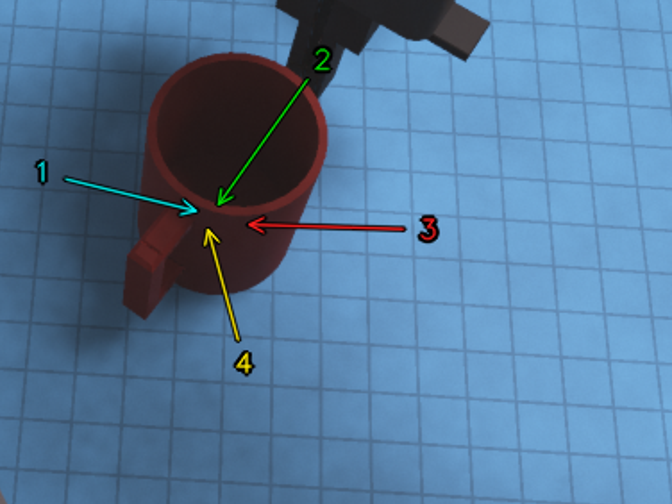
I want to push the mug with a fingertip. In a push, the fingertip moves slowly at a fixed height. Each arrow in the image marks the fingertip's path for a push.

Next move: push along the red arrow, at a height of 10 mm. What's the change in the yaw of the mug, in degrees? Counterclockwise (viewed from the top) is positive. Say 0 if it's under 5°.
0
